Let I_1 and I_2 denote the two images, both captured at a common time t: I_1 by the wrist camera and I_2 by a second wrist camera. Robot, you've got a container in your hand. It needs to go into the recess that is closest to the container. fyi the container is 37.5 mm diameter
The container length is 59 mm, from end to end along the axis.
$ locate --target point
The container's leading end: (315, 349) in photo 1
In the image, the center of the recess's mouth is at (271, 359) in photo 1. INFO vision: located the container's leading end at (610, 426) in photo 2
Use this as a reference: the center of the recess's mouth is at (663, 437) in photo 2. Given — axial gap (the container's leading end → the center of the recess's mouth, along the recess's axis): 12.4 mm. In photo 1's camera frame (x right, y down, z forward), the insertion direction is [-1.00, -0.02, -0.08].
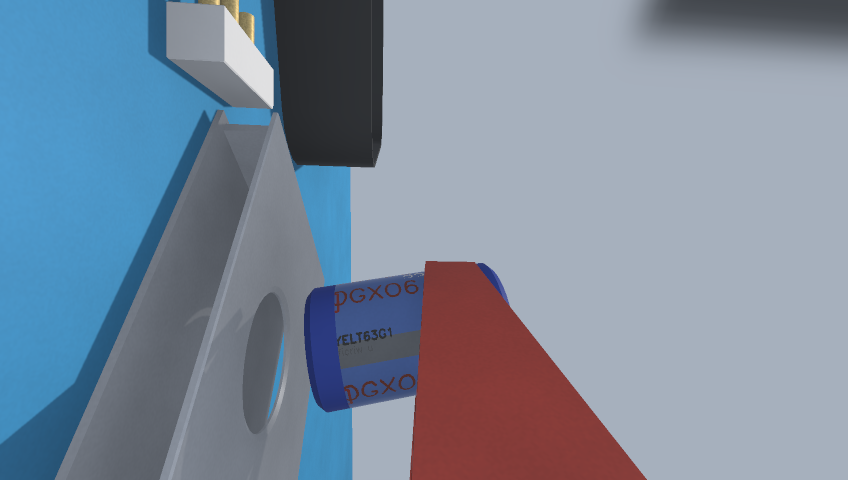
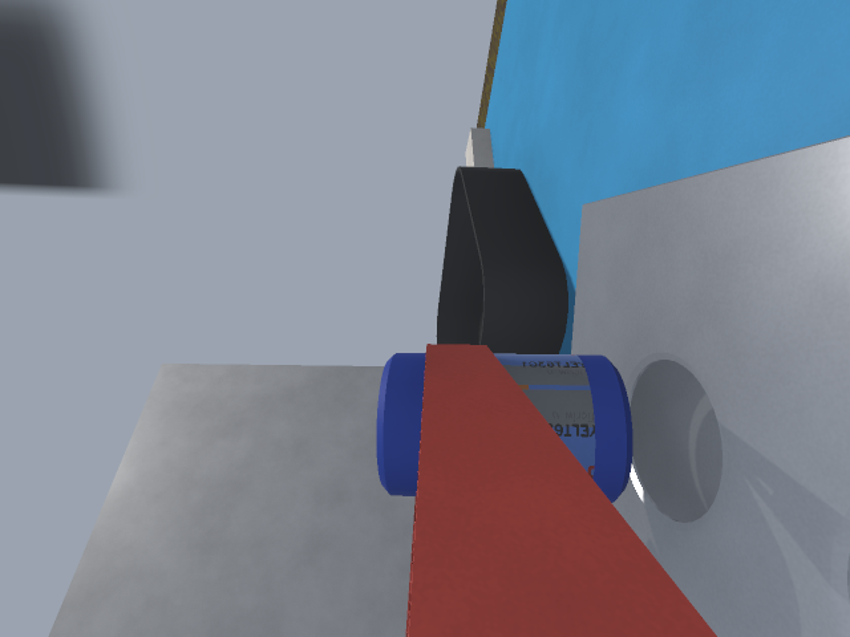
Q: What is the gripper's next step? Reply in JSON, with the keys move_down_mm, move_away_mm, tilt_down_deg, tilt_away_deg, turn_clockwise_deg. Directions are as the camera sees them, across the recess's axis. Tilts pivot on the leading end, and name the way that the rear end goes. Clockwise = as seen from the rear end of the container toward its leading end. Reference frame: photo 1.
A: {"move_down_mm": 3.0, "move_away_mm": -2.5, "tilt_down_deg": 10, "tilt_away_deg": -1, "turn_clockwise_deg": 0}
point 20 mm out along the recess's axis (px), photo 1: (338, 359)
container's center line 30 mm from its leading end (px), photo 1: (410, 332)
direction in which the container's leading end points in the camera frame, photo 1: [-0.98, 0.14, -0.14]
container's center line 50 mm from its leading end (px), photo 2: (419, 422)
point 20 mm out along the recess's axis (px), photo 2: (587, 437)
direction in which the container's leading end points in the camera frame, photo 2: [1.00, 0.00, -0.09]
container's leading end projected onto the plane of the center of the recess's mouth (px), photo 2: (655, 427)
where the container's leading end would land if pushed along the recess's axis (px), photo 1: (274, 349)
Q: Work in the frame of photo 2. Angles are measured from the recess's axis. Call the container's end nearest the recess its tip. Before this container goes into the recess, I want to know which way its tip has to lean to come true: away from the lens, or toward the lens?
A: Away from the lens
